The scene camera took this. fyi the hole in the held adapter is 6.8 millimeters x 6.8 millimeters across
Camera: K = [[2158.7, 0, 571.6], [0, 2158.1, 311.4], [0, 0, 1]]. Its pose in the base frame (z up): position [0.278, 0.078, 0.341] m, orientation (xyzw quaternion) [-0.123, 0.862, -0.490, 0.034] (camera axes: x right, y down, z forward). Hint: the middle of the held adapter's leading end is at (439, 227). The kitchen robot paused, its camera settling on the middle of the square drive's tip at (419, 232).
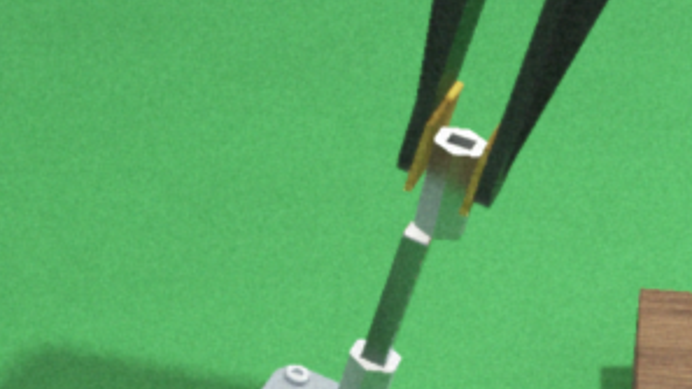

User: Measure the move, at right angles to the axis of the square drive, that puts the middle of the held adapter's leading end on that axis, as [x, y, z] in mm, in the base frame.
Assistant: [3.5, 2.2, 1.0]
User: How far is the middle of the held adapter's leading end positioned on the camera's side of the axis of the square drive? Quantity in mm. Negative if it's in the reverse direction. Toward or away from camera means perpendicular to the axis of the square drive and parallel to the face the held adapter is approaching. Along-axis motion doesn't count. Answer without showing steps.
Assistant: -2
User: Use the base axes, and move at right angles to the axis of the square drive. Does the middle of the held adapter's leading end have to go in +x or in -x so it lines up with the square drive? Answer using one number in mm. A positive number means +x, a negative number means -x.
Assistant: 4
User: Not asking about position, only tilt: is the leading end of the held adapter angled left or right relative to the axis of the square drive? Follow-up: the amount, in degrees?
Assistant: 5° right
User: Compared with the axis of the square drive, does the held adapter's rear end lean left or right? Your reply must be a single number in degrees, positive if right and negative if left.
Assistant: -5
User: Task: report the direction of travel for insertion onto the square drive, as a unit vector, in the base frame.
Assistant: [0.27, 0.00, -0.96]
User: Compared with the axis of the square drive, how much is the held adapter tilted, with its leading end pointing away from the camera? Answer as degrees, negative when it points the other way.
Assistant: -3
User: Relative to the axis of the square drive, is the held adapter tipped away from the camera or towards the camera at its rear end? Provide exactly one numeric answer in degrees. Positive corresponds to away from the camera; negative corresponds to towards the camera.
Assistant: 3
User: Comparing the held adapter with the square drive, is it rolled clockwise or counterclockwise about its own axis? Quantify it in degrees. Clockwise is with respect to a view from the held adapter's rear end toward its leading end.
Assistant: 0°
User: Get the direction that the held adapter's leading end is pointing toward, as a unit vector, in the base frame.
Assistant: [0.18, 0.04, -0.98]
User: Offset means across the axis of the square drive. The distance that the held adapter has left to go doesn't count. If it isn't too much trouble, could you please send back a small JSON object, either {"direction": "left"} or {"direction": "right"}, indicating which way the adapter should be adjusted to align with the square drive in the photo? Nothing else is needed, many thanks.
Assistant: {"direction": "left"}
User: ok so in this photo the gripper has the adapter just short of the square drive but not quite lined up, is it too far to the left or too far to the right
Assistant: too far to the right
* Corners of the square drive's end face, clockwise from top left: (411, 220), (436, 231), (427, 244), (402, 233)
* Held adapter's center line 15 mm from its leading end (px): (453, 171)
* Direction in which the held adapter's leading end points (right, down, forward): [-0.25, 0.83, 0.50]
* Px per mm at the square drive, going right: 4.4
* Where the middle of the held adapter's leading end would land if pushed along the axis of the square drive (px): (436, 234)
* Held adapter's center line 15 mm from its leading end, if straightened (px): (458, 175)
